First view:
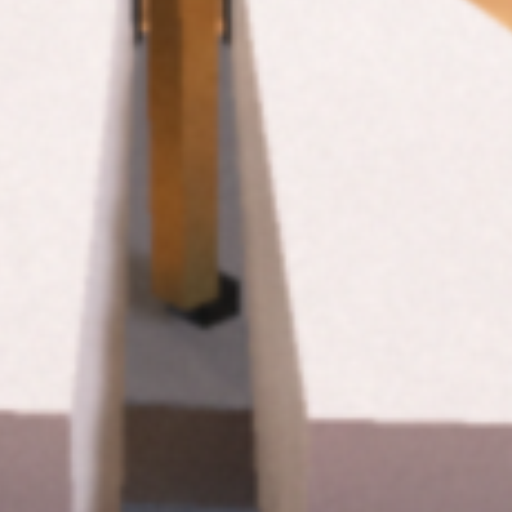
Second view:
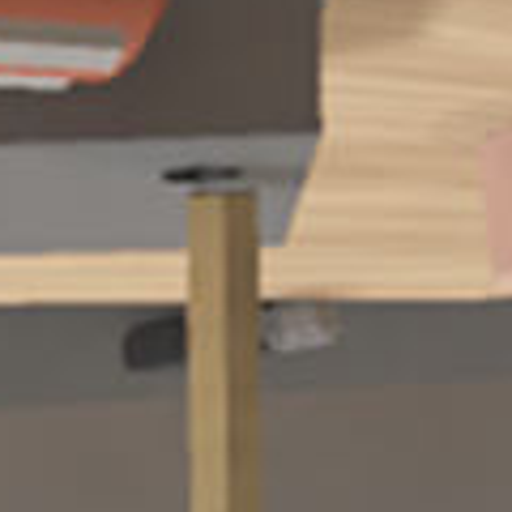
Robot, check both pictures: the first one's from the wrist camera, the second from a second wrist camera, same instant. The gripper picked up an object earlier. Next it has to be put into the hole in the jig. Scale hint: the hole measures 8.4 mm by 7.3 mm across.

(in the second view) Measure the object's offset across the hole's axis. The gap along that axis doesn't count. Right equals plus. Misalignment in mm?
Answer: 1.9 mm
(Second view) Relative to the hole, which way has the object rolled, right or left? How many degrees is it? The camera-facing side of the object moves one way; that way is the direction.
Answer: Left, 2 degrees
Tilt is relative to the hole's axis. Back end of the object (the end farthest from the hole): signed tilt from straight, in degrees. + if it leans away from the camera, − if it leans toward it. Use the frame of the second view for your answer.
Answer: 8°
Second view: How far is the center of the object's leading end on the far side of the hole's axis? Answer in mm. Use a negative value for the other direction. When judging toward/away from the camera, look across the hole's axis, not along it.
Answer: -0.2
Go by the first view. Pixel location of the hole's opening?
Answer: (204, 296)
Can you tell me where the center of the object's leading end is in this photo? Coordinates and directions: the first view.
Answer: (184, 286)
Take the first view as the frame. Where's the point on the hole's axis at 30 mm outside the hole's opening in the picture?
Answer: (202, 79)
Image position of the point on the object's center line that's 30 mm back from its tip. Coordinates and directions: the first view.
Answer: (181, 38)
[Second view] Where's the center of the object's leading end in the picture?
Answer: (222, 191)
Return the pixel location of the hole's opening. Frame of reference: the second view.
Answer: (201, 175)
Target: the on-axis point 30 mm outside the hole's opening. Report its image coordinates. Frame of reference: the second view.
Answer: (206, 500)
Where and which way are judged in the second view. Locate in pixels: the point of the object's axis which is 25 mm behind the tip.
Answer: (226, 463)
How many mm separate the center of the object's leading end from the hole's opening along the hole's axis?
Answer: 1.7 mm
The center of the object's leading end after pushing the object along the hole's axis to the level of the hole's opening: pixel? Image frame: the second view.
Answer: (222, 173)
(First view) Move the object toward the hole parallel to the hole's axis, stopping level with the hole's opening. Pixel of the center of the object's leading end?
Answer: (185, 297)
